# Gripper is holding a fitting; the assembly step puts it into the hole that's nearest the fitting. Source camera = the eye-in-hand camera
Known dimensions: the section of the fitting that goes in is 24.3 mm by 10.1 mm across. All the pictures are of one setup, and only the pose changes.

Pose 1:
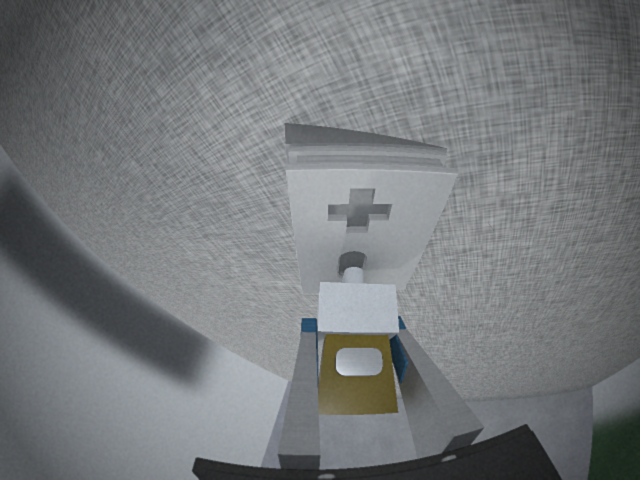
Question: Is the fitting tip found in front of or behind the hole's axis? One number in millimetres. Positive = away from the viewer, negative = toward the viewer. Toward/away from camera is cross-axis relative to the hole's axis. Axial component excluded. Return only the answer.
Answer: 1.2
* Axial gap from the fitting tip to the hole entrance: 5.5 mm

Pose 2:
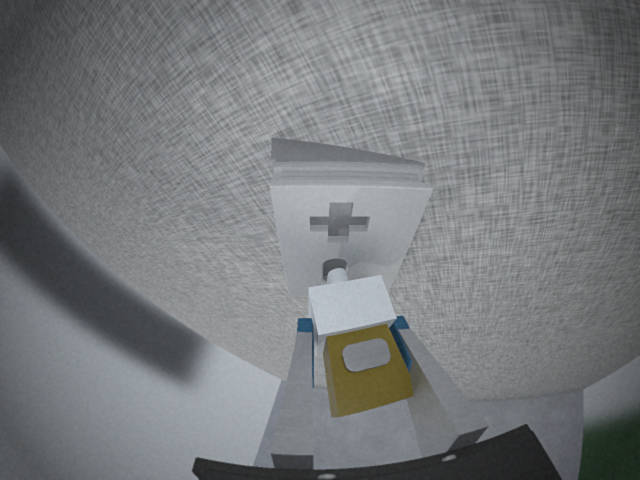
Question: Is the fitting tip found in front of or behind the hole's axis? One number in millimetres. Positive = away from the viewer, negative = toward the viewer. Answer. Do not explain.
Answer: -6.3
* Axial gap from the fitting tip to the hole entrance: 8.1 mm

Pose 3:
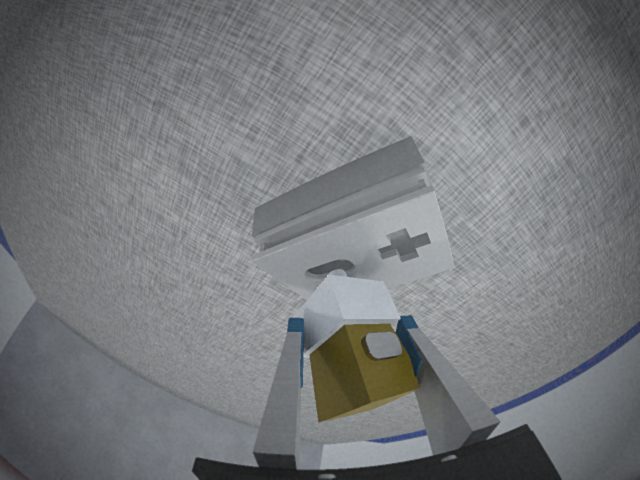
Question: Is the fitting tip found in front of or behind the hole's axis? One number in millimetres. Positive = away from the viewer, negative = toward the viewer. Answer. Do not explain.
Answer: 5.5
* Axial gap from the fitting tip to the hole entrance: 3.8 mm

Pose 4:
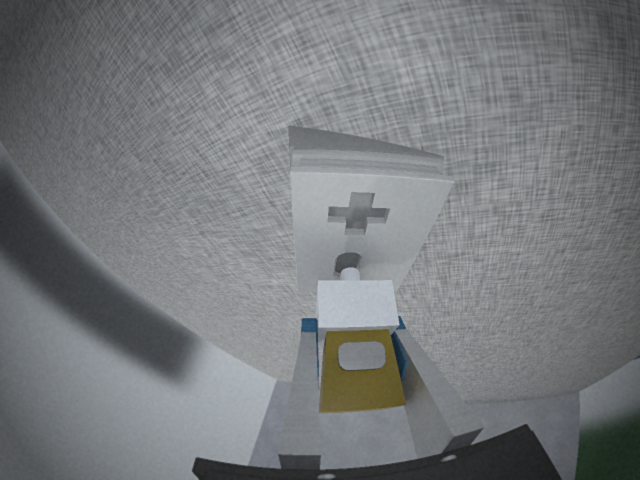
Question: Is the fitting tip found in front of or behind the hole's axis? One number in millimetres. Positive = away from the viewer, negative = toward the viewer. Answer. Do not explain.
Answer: 0.0
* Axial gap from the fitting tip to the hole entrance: 7.4 mm

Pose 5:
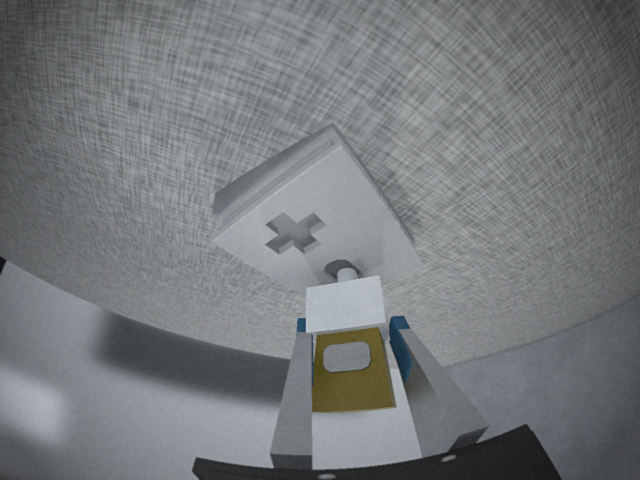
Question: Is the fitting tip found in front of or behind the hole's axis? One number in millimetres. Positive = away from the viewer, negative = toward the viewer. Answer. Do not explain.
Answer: 4.3
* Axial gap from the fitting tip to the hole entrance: 1.1 mm

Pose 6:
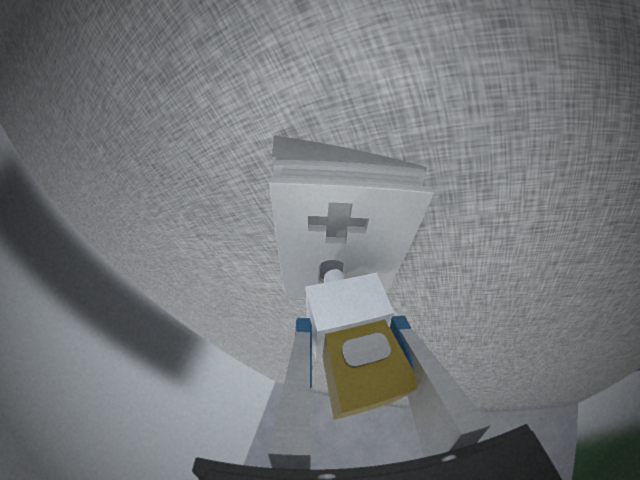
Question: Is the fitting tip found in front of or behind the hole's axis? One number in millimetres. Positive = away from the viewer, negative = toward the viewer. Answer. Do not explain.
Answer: -3.3
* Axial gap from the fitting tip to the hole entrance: 6.8 mm
